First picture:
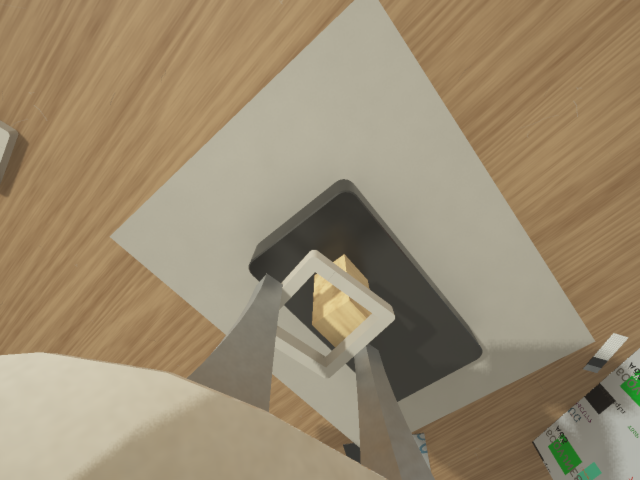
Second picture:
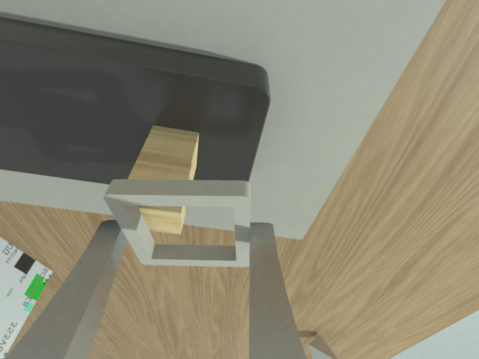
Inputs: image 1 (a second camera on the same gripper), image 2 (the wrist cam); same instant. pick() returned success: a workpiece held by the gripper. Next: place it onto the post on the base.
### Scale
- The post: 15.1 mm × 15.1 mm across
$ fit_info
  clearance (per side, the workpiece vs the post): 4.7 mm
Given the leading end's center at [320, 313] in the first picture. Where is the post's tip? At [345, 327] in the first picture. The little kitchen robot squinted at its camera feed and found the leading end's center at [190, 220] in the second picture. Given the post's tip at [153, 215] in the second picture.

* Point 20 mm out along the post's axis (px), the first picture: [349, 376]
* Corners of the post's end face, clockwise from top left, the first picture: [312, 325], [349, 300], [378, 330], [341, 353]
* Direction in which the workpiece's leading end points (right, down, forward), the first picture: [0.00, -0.41, 0.91]
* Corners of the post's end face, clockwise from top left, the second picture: [120, 193], [181, 201], [180, 234], [128, 227]
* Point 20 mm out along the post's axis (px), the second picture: [129, 287]
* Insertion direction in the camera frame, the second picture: [0.04, -0.70, 0.72]
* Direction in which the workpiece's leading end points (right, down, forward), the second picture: [0.03, -0.72, 0.70]
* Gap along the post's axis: 1.4 mm
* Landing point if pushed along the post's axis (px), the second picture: [190, 216]
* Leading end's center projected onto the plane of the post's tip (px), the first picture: [320, 310]
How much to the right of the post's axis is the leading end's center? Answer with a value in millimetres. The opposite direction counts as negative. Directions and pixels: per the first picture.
-7.5
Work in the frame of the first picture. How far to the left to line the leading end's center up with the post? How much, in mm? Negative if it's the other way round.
-7.5
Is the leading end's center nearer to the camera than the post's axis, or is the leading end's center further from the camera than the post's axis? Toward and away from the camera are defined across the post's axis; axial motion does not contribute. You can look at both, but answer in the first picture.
Nearer
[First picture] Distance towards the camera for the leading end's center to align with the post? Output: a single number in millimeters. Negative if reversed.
-7.0
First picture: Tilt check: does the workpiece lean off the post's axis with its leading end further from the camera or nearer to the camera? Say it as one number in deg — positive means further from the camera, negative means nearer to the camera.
1.2
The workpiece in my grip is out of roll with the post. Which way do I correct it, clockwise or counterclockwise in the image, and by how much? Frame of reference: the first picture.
Clockwise, by 10.6°.
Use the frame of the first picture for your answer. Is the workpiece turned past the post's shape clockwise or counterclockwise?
counterclockwise
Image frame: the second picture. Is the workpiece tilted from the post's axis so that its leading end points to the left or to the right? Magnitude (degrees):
Left, 0.7°
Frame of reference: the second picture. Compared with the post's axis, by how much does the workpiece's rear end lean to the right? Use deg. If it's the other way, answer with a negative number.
0.7
